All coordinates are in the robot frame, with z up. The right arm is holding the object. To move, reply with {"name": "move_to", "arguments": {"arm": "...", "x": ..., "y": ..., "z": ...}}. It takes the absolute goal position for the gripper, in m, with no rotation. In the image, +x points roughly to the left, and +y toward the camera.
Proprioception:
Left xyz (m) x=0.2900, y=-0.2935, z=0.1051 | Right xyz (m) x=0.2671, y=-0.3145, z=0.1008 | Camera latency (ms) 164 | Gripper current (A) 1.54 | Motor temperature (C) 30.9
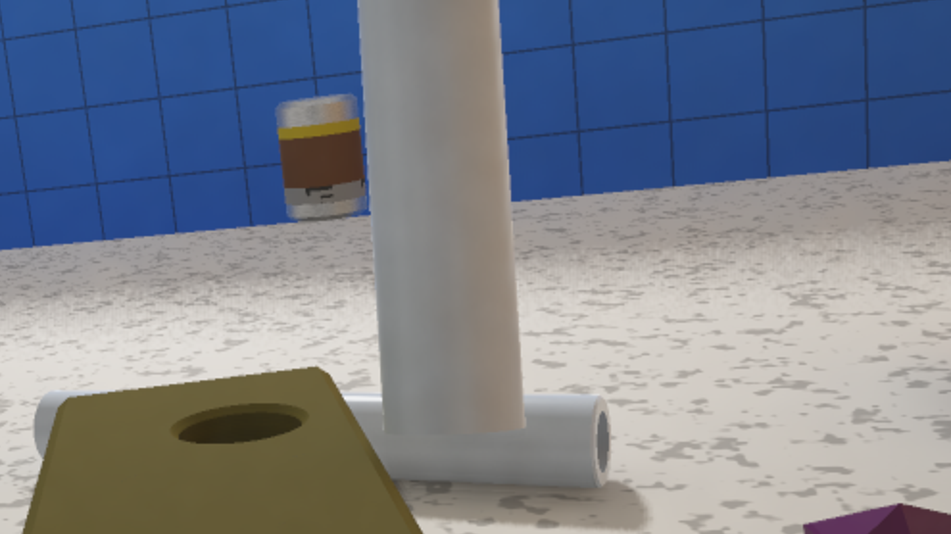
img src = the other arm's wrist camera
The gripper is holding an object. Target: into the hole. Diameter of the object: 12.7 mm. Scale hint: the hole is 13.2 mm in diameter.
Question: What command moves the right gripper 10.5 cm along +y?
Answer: {"name": "move_to", "arguments": {"arm": "right", "x": 0.2671, "y": -0.2095, "z": 0.1008}}

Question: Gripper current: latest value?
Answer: 1.54 A

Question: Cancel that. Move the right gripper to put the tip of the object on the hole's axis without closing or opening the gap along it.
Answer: {"name": "move_to", "arguments": {"arm": "right", "x": 0.2857, "y": -0.3319, "z": 0.1008}}
